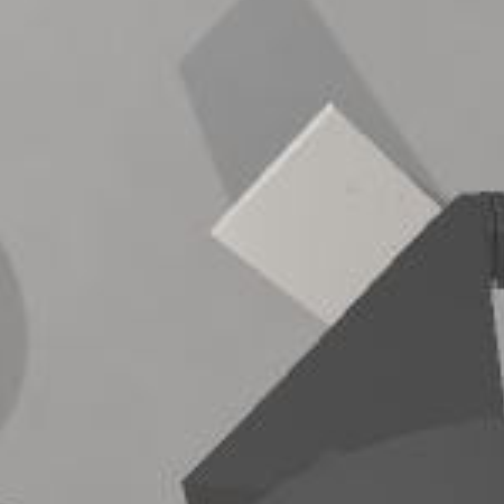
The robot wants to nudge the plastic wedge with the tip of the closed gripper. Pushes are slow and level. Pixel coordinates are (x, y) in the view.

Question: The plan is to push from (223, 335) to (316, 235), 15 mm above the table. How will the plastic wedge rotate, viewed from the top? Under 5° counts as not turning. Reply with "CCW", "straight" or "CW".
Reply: straight
